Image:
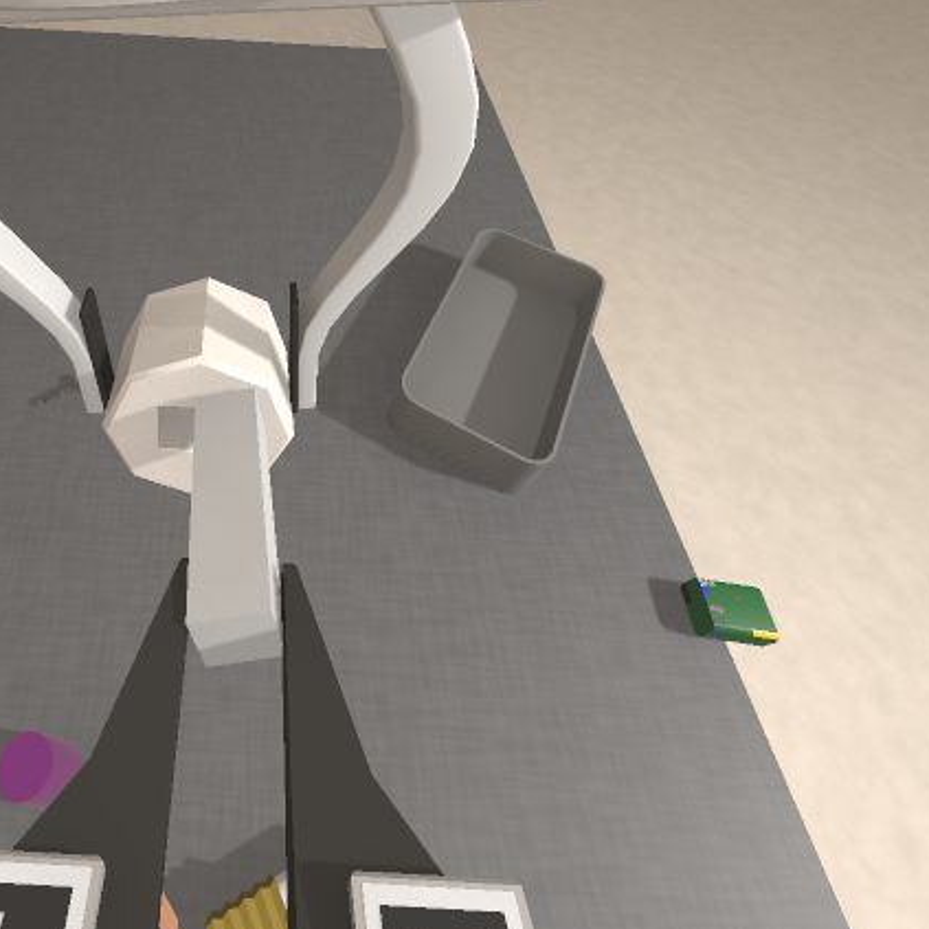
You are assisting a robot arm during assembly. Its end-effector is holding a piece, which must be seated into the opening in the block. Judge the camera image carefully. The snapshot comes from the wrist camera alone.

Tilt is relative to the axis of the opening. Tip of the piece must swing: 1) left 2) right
2
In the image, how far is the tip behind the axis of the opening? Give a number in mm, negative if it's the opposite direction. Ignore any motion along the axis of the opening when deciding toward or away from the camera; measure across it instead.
-7.0
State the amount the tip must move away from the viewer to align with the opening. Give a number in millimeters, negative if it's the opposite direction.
7.0
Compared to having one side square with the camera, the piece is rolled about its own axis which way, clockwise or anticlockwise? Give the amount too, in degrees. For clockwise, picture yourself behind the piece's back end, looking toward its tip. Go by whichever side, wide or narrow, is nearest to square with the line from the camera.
11° anticlockwise
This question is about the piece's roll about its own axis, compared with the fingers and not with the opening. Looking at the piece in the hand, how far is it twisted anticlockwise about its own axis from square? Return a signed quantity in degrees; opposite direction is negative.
14
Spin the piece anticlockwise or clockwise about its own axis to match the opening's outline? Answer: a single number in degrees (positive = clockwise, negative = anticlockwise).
15
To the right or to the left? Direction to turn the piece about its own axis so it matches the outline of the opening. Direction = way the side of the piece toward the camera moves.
Right
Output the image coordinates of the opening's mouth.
[187, 430]
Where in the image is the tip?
[231, 413]
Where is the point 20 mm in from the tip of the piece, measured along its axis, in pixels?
[233, 494]
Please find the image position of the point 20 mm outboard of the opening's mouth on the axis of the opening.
[178, 509]
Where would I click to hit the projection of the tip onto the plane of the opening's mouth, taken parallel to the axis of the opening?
[231, 408]
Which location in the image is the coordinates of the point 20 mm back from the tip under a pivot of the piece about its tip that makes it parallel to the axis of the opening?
[229, 494]
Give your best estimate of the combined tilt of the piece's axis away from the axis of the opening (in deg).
2
